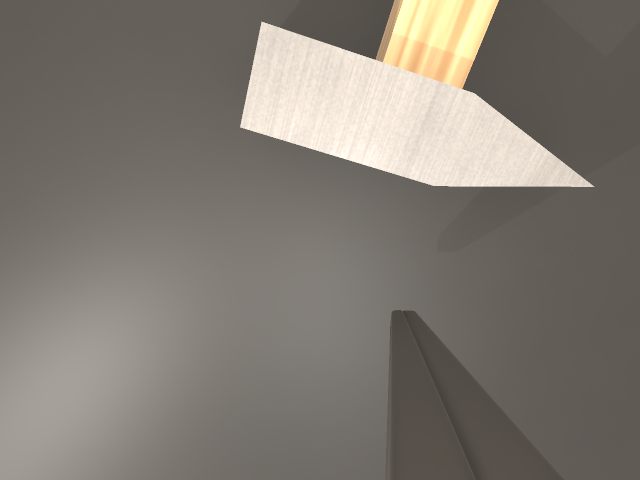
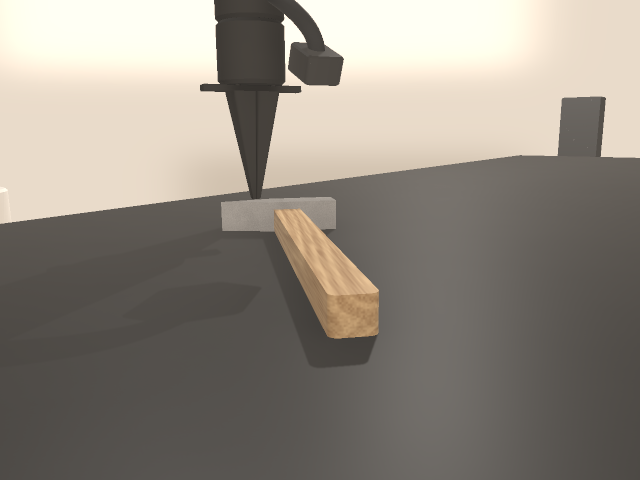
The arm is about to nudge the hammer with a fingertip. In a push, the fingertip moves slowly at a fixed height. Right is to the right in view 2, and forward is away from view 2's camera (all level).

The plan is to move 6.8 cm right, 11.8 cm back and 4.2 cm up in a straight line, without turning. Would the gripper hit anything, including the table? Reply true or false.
false
